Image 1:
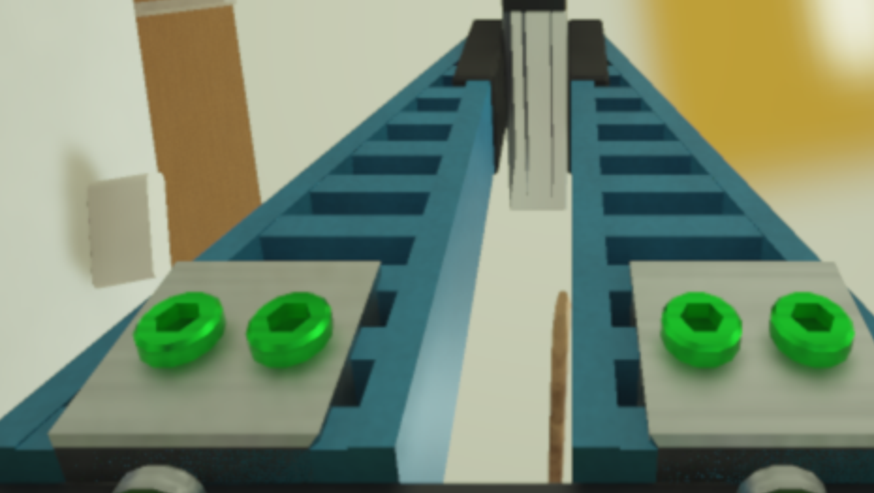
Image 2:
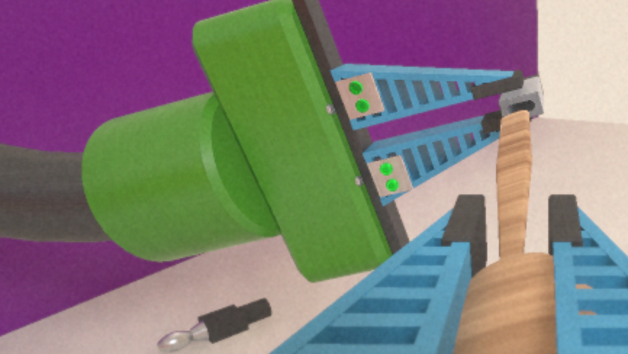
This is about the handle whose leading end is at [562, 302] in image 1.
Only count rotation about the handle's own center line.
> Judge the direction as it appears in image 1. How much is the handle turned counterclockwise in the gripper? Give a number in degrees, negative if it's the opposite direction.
-18.3
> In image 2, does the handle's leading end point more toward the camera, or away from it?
away
